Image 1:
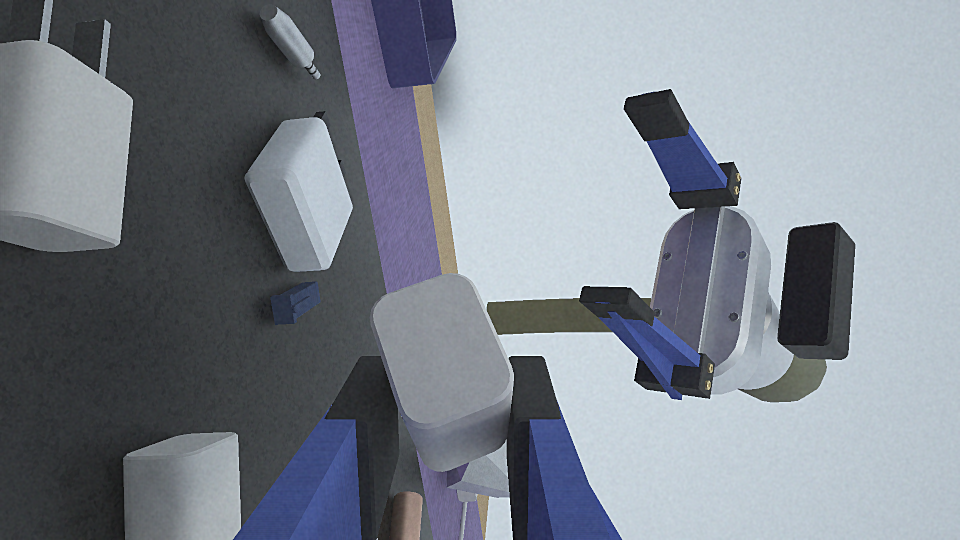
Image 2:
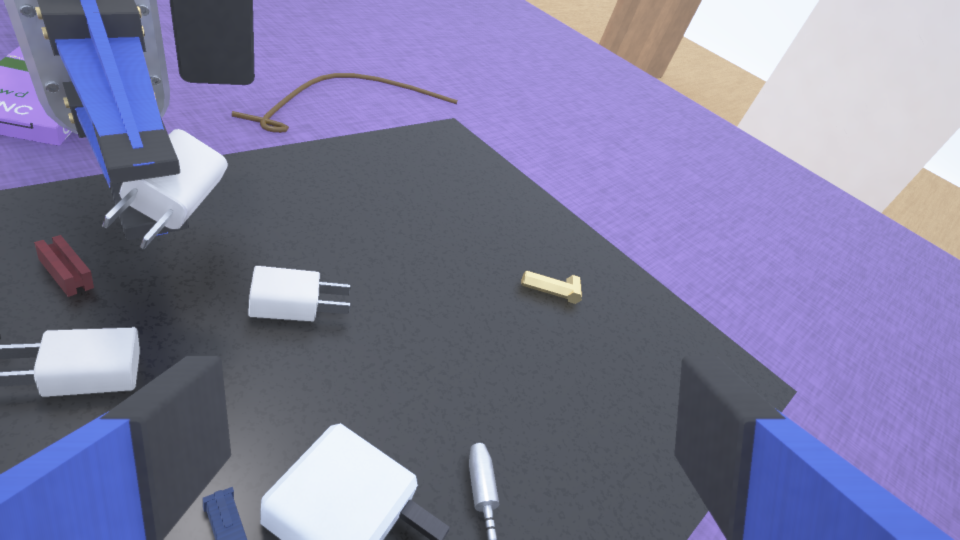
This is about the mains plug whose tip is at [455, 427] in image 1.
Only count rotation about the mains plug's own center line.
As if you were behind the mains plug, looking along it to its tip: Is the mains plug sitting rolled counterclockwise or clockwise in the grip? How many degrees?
21.8° counterclockwise
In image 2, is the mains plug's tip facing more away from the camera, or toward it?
toward
